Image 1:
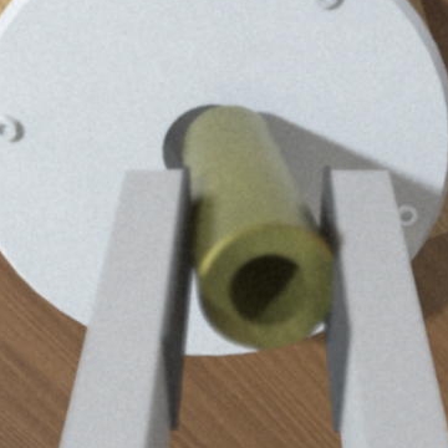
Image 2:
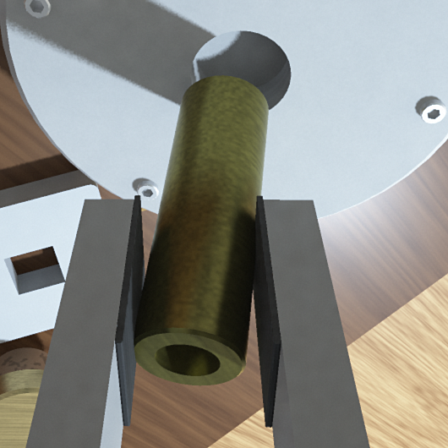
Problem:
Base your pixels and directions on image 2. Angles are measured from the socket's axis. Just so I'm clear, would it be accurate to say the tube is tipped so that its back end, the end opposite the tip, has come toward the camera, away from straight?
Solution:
No

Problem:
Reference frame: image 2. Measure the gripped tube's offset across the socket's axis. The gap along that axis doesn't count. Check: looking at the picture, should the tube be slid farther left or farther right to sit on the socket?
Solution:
Farther right

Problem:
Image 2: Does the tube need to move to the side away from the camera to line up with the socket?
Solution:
No

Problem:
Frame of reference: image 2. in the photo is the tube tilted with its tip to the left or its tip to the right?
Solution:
right

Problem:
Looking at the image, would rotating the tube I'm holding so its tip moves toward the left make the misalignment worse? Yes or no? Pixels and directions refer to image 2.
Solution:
No
